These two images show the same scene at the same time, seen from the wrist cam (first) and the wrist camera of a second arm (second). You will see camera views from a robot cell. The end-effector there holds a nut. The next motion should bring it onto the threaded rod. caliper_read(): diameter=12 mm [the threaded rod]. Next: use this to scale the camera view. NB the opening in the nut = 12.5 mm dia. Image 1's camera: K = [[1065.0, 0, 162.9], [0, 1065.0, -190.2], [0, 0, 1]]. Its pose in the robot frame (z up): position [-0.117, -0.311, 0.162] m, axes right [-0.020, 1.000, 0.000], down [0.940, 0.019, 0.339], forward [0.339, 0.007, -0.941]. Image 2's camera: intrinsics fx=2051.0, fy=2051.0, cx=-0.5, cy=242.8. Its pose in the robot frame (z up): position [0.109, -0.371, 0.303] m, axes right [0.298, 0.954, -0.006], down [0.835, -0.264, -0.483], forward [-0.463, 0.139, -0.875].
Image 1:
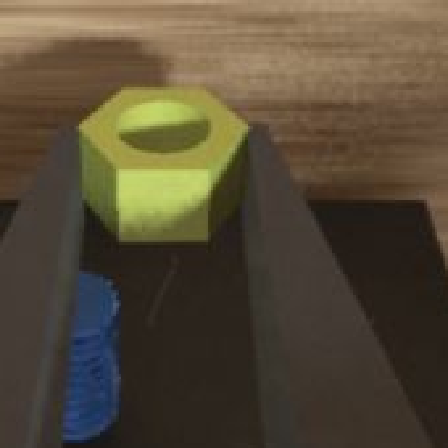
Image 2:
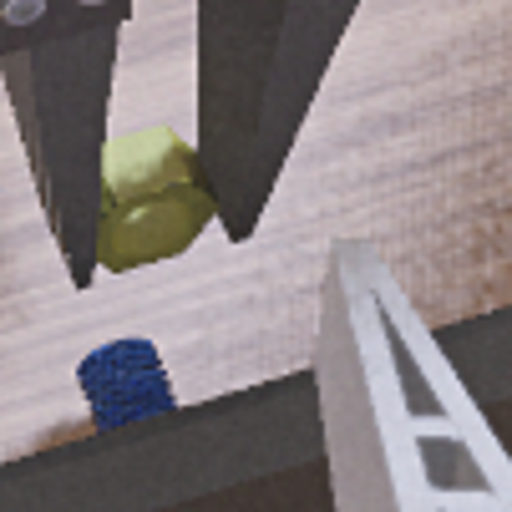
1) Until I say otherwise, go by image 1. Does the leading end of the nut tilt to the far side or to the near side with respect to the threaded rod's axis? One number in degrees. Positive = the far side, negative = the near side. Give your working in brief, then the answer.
Leading end at x=163, y=195
10 mm back along its center line: x=163, y=127
If it were straight, that would be at x=163, y=131
The difference has a component of 4.3 px to the far side
At about 4.82 px/mm, that's 4.3 / 4.82 = 0.9 mm
Its rear end leans asin(0.9 / 10) = 5° that way, so its leading end points to the near side
Answer: -5

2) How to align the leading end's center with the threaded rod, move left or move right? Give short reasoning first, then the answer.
Leading end at x=163, y=195, threaded rod at x=74, y=301
Gap along the axis ≈ 17.6 mm
Pushed straight on, it lands at x=163, y=300
Its miss has a component of 88.5 px right
Scale that way ≈ 7.29 px/mm
Offset = 88.5 / 7.29 = 12.1 mm
Answer: Left

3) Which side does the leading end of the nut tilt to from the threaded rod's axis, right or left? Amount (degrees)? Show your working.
Leading end at x=163, y=195
10 mm back along its center line: x=163, y=127
If it were straight, that would be at x=163, y=131
The difference has a component of 0.2 px right
At about 7.74 px/mm, that's 0.2 / 7.74 = 0.0 mm
Its rear end leans asin(0.0 / 10) = 0° that way
Answer: 0°

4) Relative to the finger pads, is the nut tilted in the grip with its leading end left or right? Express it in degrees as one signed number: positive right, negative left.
0
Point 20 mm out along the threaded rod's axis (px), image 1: x=70, y=181
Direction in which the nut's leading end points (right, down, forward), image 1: [0.00, 0.97, 0.25]
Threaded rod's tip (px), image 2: x=114, y=357
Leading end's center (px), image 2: x=151, y=228
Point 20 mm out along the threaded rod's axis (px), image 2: x=66, y=237
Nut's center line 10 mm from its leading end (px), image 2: x=127, y=175
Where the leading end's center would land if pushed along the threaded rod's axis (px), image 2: x=196, y=333
